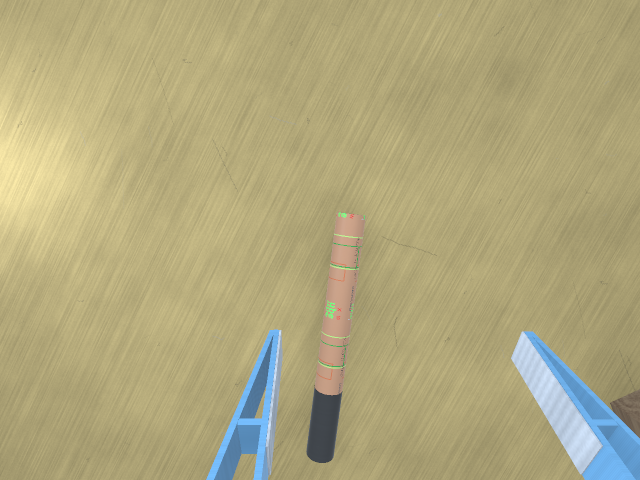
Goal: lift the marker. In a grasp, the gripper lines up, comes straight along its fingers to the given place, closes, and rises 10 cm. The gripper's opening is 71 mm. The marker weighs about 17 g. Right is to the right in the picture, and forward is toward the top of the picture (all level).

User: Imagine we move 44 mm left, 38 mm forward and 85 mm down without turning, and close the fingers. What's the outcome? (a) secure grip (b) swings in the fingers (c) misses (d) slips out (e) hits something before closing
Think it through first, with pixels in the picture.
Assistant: Open fingertips: [211, 211] and [347, 213]
Their height above the table: 16 mm
Way in: a finger hits the marker at [351, 225].
Answer: e

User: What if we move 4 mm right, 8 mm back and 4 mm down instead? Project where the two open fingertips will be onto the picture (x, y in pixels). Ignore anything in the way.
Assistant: [297, 364] and [521, 365]

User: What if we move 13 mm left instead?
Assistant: [239, 343] and [474, 345]

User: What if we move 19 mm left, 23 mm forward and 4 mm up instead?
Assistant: [214, 271] and [463, 274]

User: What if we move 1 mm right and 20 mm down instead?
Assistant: [290, 321] and [488, 322]

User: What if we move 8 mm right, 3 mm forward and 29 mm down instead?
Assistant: [308, 306] and [493, 307]

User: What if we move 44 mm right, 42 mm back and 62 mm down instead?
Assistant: [384, 379] and [529, 380]

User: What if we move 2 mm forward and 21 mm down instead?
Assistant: [287, 316] and [484, 318]

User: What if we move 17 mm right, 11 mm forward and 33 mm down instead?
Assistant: [332, 283] and [512, 284]
